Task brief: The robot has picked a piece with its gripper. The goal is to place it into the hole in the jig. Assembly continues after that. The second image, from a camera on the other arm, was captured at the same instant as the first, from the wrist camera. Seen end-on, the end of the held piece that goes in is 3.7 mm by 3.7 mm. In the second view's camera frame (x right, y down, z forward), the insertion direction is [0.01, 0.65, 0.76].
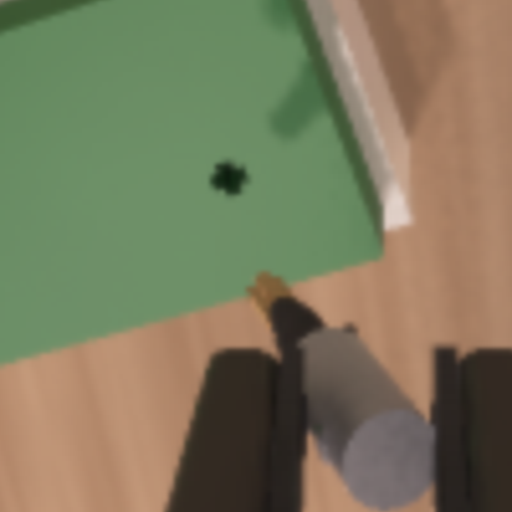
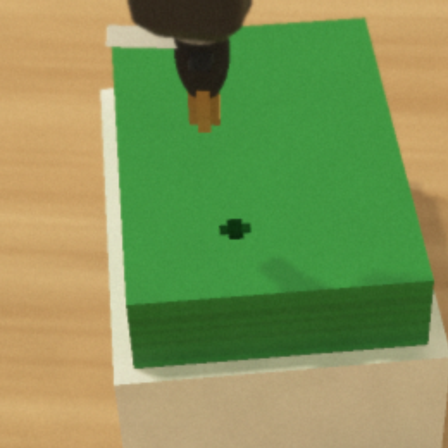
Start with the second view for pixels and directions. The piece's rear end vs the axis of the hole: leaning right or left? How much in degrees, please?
right, 1 deg
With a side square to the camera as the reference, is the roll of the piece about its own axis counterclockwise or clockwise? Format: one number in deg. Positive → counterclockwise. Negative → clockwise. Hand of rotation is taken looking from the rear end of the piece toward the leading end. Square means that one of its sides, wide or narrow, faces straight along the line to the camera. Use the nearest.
-4
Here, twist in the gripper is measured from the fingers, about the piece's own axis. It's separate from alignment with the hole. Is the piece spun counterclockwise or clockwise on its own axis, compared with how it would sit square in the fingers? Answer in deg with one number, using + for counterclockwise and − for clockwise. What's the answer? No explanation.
13
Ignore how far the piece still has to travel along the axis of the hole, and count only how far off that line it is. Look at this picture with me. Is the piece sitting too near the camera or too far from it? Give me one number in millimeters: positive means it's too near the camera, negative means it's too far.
+4.3 mm
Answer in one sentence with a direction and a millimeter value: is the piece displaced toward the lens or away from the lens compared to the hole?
It is displaced 4.3 mm toward the lens.
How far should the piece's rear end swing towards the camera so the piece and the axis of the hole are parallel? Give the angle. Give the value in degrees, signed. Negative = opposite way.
-21
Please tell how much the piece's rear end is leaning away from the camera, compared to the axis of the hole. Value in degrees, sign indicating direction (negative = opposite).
-21
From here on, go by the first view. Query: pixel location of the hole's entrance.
[229, 178]
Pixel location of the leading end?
[264, 288]
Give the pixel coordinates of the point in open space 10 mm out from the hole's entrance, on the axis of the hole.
[222, 222]
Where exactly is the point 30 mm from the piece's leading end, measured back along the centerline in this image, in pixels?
[365, 425]
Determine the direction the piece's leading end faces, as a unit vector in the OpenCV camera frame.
[-0.34, -0.33, 0.88]
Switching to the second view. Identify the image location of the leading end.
[204, 119]
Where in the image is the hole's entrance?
[235, 229]
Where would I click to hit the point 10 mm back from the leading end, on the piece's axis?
[202, 68]
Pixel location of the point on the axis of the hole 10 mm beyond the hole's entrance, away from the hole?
[232, 166]
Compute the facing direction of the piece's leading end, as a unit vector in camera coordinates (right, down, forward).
[-0.02, 0.33, 0.94]
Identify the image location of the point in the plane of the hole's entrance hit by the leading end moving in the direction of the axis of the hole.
[212, 251]
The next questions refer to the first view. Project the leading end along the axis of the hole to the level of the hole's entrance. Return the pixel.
[274, 193]
